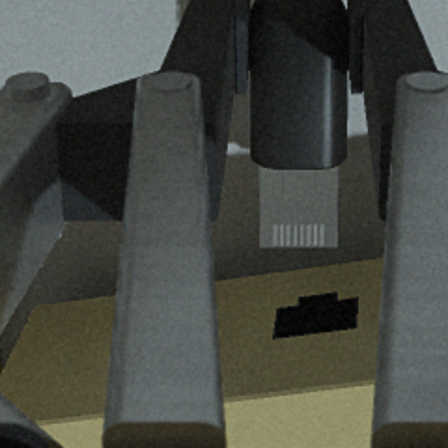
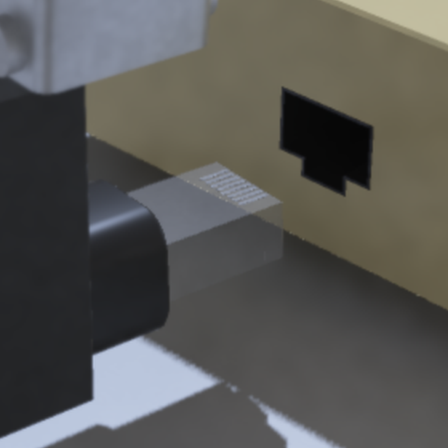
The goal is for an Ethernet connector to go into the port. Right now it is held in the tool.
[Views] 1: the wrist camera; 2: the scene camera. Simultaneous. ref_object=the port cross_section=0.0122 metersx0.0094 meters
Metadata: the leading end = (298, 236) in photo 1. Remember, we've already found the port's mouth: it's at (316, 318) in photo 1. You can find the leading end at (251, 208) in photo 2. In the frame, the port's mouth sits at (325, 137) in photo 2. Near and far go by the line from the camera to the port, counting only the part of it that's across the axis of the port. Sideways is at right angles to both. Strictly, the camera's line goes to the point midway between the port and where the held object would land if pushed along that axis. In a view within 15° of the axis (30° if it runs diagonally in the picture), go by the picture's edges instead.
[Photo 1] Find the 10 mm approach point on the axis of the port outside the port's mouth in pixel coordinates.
(302, 262)

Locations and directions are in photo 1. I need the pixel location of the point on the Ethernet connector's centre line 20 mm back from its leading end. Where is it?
(298, 117)

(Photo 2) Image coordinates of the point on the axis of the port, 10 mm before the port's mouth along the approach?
(265, 171)

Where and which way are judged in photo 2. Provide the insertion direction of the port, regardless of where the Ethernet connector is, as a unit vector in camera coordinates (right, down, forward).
[0.64, -0.36, 0.68]

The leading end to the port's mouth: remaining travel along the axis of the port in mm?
12.6 mm

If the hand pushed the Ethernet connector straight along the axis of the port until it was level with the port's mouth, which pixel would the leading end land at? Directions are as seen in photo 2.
(326, 164)

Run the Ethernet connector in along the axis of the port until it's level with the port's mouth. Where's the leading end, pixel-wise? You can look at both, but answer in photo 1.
(315, 305)

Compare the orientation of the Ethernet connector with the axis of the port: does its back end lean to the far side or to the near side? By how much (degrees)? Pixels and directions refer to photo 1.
3° to the near side

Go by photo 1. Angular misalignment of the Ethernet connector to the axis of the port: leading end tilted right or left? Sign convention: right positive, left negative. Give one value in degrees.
-12

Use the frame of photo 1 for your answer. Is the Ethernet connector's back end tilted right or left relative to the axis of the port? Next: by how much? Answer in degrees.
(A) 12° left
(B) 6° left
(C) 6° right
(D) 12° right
D

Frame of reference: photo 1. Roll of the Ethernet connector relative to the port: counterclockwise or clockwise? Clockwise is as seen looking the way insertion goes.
counterclockwise

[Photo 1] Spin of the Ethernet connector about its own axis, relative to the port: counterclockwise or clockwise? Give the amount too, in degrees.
4° counterclockwise

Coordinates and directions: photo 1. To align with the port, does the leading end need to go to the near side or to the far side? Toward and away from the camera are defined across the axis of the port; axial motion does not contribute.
near side

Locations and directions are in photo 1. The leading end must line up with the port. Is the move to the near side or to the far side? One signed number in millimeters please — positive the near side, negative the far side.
+3.3

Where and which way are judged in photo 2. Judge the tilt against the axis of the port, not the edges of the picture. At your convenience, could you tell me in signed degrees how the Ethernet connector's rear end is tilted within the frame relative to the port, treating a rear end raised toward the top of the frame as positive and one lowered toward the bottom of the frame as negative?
+8°

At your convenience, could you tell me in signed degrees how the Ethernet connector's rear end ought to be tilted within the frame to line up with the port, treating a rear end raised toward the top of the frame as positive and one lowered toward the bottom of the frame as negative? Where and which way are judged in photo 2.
-8°

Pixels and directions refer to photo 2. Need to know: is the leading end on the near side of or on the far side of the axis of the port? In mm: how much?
2.0 mm to the far side

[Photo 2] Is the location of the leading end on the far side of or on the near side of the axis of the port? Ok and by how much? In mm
2.0 mm to the far side
